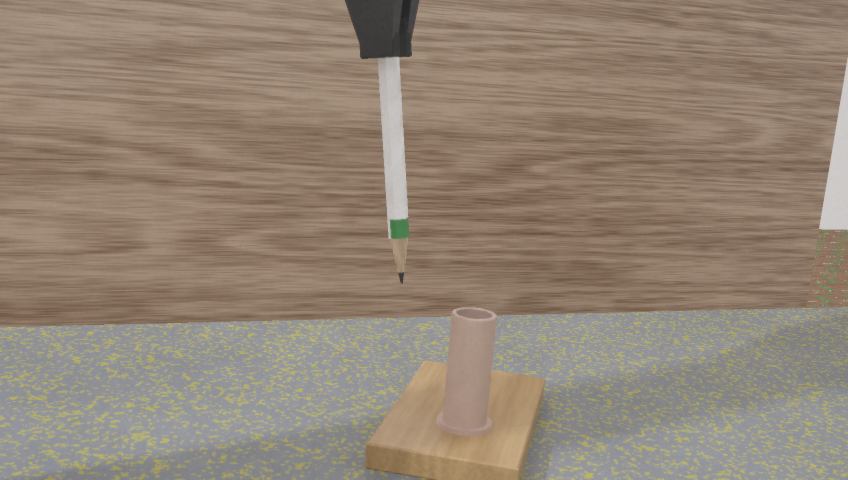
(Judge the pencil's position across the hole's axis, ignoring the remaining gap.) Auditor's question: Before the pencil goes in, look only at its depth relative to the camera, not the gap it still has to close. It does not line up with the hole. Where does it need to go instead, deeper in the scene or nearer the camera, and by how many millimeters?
Nearer the camera, 10.1 mm

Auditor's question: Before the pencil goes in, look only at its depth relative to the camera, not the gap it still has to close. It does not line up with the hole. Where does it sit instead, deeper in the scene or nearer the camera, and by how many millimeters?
Deeper in the scene, 10.1 mm

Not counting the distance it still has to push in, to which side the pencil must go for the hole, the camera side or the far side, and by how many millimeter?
To the camera side, 10.1 mm.

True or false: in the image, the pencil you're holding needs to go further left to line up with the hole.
False

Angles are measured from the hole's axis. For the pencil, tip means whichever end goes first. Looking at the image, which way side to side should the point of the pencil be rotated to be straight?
Left

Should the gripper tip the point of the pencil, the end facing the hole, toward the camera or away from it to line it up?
Away from it
